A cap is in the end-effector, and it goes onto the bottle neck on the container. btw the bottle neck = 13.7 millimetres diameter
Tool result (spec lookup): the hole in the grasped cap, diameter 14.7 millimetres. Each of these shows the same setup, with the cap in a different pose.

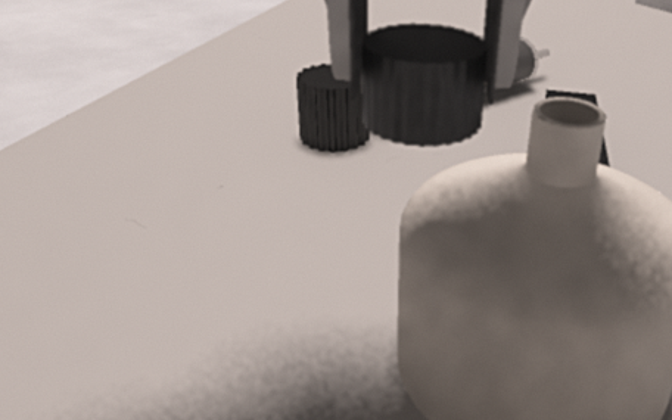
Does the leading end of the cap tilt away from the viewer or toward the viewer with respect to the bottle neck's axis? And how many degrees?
0°

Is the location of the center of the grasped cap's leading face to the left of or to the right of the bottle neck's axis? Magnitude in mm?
Left, 25.8 mm

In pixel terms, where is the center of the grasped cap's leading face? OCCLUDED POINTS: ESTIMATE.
[422, 120]

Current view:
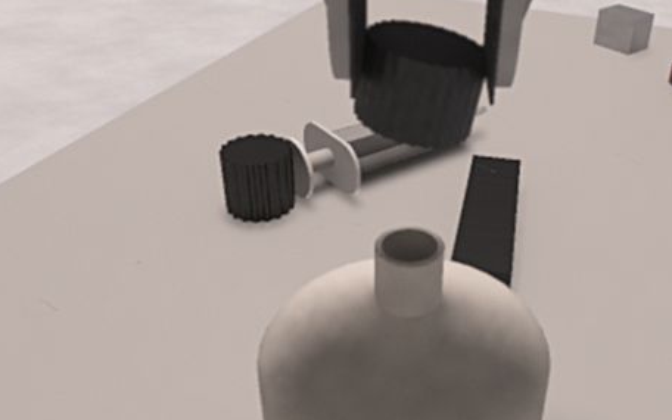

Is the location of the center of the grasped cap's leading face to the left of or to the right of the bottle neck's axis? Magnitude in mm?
Left, 0.2 mm

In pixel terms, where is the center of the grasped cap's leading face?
[412, 118]

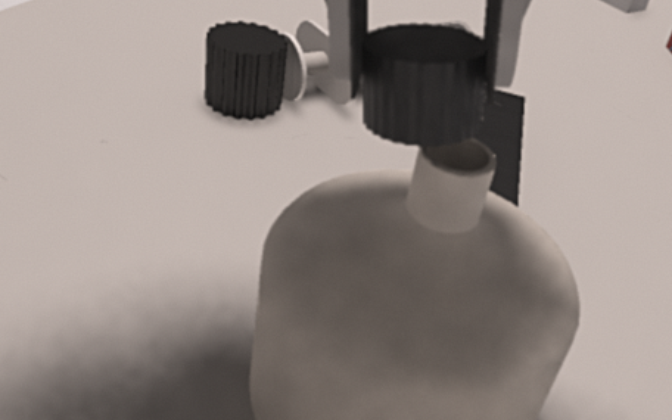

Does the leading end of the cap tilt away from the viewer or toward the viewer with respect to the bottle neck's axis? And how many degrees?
Toward, 3°

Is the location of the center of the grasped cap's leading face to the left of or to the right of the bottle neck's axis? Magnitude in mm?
Left, 7.3 mm

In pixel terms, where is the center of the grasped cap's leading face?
[422, 120]

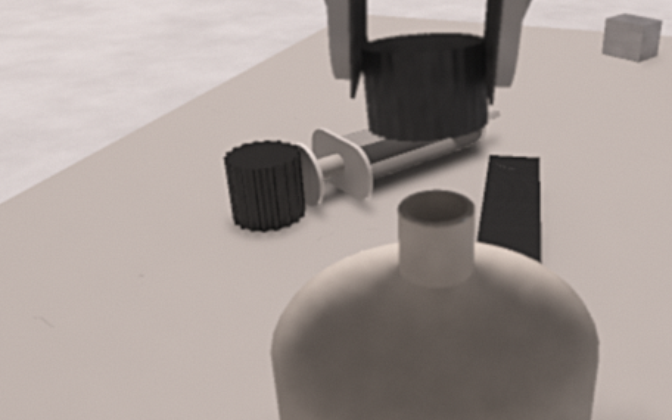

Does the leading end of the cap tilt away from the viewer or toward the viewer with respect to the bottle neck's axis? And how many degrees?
Toward, 6°

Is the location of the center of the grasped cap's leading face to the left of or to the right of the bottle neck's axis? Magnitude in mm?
Left, 1.3 mm

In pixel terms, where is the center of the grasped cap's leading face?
[428, 123]

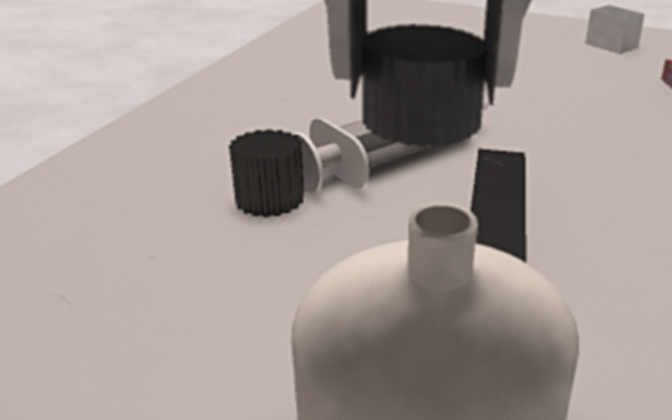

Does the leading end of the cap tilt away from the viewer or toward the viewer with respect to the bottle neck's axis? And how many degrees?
0°

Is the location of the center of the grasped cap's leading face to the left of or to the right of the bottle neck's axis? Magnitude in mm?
Left, 4.7 mm

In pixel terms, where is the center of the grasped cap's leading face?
[422, 120]
